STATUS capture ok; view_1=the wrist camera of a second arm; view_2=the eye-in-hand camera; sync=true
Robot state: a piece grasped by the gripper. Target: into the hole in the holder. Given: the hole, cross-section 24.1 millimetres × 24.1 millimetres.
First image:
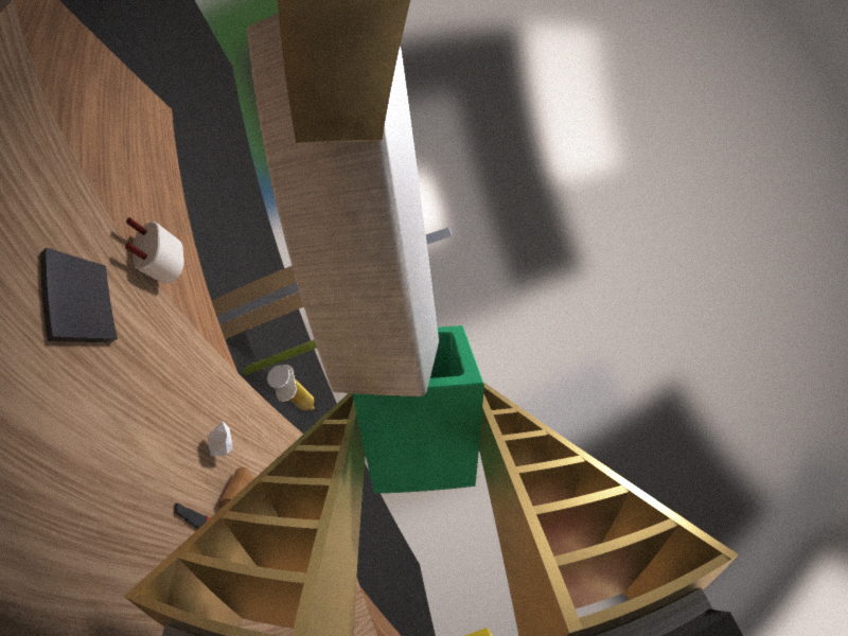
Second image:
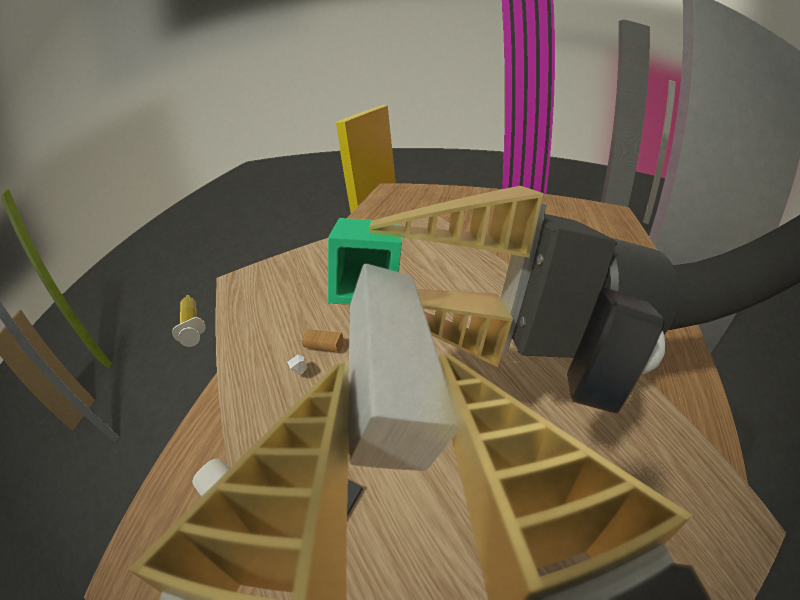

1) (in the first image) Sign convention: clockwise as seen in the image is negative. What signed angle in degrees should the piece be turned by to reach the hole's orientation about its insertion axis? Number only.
14
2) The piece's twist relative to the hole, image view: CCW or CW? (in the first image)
CW
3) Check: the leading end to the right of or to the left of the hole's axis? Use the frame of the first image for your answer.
left
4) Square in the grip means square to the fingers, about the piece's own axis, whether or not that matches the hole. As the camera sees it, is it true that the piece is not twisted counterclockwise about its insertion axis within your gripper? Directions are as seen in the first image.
Yes
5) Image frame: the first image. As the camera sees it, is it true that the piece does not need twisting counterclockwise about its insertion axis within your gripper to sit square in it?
No
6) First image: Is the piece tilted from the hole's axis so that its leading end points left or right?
right
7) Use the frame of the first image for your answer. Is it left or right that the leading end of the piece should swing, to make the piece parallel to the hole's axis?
left
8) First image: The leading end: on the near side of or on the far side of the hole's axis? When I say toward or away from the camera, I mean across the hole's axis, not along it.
near side
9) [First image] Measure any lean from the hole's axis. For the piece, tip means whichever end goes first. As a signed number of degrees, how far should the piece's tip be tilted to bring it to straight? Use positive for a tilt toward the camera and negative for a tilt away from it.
+3°
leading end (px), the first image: (388, 363)
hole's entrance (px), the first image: (415, 353)
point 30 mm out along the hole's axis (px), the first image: (409, 250)
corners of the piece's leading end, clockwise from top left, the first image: (360, 338), (439, 338), (425, 396), (329, 392)
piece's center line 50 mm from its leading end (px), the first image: (348, 163)
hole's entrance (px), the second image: (363, 273)
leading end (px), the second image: (381, 292)
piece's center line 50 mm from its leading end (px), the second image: (391, 366)
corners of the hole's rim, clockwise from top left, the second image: (337, 247), (391, 250), (387, 299), (336, 296)
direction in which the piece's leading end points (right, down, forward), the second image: [-0.11, -0.52, 0.85]
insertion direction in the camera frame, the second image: [-0.06, -0.44, 0.90]
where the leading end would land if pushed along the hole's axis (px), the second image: (381, 289)
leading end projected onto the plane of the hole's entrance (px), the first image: (389, 373)
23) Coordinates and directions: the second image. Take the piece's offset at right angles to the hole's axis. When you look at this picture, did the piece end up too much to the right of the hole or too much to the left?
right
